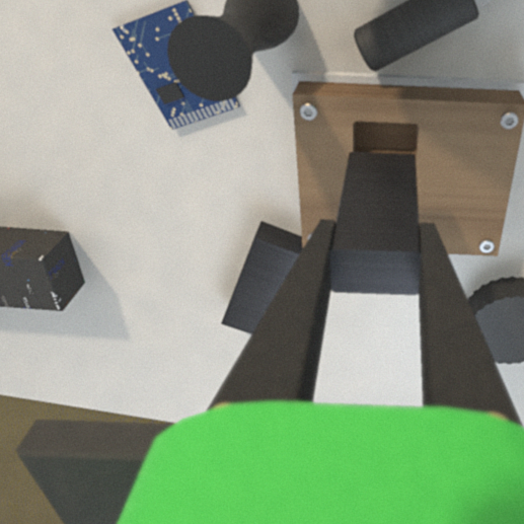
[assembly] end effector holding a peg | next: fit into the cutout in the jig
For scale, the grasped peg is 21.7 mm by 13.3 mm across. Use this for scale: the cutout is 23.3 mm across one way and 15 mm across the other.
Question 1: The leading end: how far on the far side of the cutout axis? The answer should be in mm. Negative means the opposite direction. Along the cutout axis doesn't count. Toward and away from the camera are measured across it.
2.0

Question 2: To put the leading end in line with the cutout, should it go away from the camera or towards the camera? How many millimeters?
Towards, 2.0 mm

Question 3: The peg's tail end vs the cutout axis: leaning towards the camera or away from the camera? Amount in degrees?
0 deg

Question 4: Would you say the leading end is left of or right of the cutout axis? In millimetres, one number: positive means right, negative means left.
-0.5

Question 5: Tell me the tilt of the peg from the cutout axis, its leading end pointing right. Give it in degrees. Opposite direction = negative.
0

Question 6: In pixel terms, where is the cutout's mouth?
[385, 142]

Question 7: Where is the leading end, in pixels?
[381, 171]

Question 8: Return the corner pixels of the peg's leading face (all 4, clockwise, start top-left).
[348, 151], [415, 153], [413, 190], [349, 188]

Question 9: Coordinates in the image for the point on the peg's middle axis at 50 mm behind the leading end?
[375, 261]

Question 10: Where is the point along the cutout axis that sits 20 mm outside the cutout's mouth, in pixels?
[383, 167]

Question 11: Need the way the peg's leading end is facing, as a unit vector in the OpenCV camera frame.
[0.02, -0.58, 0.82]

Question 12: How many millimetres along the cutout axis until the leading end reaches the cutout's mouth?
19.3 mm

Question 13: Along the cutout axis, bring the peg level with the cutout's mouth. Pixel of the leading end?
[383, 147]
